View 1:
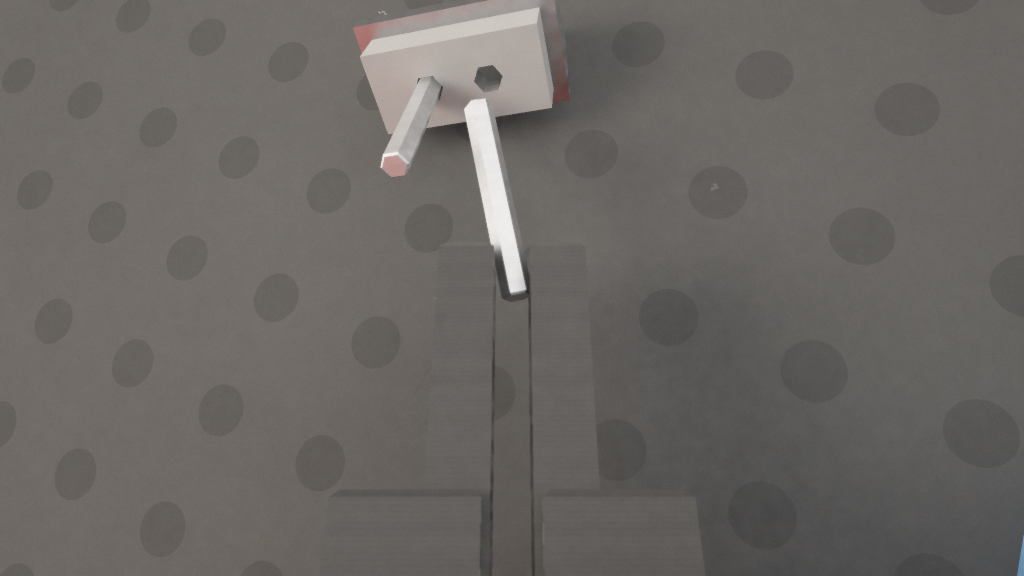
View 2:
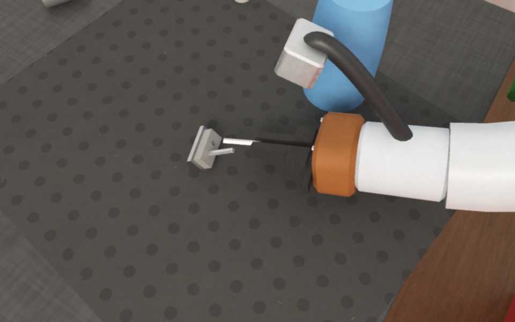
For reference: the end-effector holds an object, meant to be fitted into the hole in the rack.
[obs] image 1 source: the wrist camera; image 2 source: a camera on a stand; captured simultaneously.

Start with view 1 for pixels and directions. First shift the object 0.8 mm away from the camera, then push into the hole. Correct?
No. Swing the object's tail end 24° left and 27° toward the camera, pivoting on its tip. Roll it 13° counterclockwise, as seen from its tail end. Then make that move, and guide it straight in.
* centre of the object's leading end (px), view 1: (478, 105)
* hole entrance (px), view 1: (488, 78)
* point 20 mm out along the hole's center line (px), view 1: (473, 130)
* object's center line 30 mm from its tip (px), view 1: (513, 274)
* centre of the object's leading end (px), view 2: (223, 140)
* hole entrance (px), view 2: (213, 143)
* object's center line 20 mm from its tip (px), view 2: (245, 142)
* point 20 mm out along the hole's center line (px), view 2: (230, 140)
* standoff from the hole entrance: 13.1 mm
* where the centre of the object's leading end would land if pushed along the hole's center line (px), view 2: (212, 142)
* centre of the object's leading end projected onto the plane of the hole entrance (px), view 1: (487, 74)
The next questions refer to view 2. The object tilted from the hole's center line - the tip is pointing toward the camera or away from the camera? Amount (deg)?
toward, 33°
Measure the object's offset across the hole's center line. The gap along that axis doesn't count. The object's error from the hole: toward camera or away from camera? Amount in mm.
Toward camera, 0.7 mm.
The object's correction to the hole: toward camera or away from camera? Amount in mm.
Away from camera, 0.7 mm.
